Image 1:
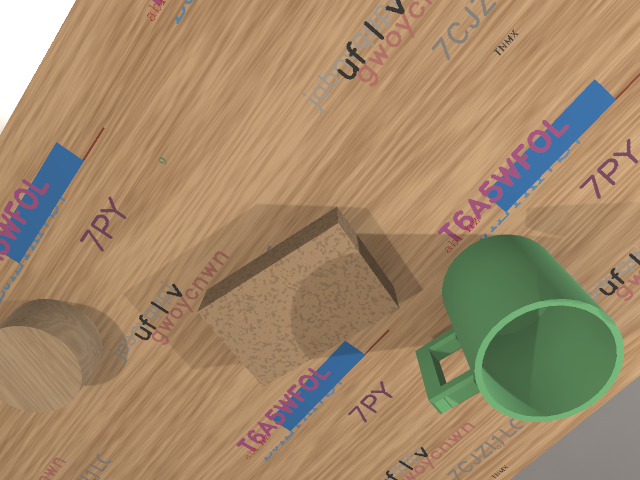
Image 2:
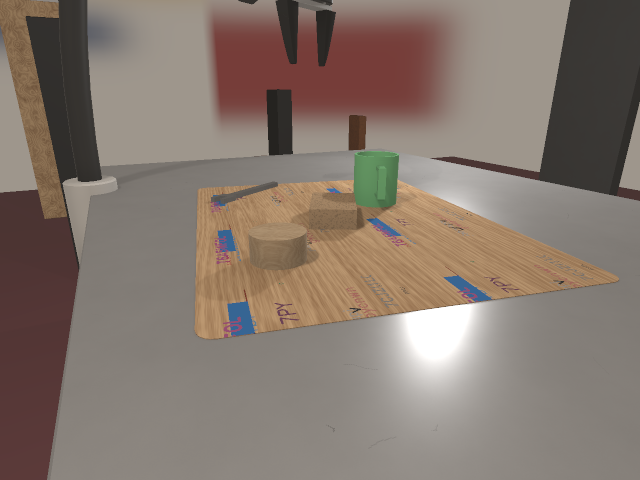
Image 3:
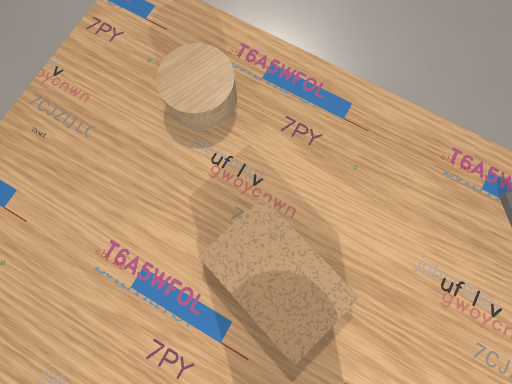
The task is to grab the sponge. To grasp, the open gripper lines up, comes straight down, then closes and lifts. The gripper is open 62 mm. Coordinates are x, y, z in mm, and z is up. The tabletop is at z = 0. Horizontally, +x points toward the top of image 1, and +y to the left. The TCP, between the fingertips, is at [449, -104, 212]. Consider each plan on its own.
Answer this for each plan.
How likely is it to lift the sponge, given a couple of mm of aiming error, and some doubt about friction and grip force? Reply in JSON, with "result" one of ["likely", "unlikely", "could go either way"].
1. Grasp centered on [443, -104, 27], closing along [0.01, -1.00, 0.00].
{"result": "unlikely"}
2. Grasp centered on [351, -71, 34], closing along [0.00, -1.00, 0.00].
{"result": "unlikely"}
